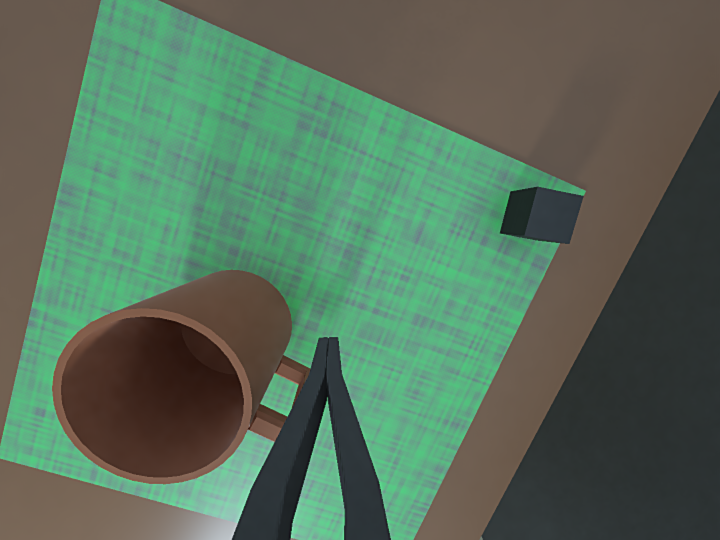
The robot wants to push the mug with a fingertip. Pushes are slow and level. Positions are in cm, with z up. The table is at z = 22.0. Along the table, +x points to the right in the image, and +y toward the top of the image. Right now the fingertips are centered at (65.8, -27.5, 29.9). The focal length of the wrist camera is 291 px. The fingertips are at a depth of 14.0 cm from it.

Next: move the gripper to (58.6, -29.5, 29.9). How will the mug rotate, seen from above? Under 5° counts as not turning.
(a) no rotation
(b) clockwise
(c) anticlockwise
a

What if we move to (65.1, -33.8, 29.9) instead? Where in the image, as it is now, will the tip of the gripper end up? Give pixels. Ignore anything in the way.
(318, 464)

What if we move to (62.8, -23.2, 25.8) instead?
(281, 252)
